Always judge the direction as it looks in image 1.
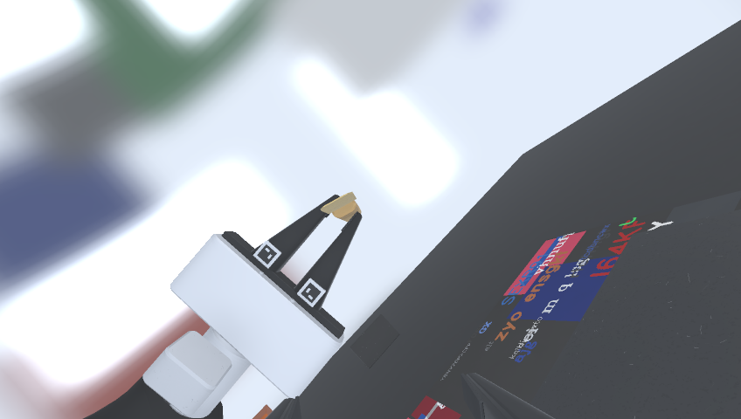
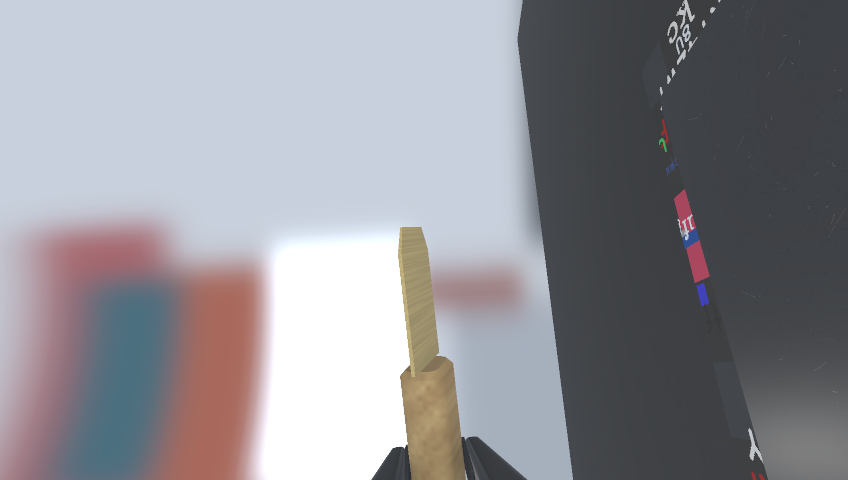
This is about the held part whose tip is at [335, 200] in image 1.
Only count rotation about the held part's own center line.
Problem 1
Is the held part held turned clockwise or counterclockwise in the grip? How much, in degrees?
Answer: 21 deg clockwise
